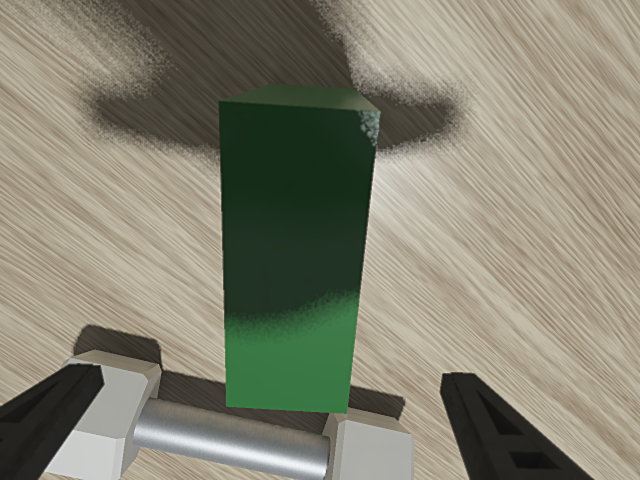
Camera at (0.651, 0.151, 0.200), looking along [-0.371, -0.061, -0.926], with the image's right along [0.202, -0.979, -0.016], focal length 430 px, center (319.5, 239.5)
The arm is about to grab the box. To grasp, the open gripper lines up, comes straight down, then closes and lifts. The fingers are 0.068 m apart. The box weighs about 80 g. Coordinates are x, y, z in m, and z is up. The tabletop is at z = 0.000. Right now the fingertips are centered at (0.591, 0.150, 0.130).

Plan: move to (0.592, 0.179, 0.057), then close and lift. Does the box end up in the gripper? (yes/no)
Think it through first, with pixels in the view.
Open fingertips: (117, 221) and (310, 224)
Their height above the table: 0.057 m
Way in: a finger hits the box at (305, 272).
Answer: no

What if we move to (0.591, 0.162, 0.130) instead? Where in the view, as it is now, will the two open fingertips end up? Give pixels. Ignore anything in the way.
(40, 362) and (379, 370)

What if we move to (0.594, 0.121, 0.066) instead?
(278, 256) and (477, 260)

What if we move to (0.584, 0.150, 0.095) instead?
(163, 311) and (402, 317)

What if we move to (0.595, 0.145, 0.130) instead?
(126, 363) and (467, 371)
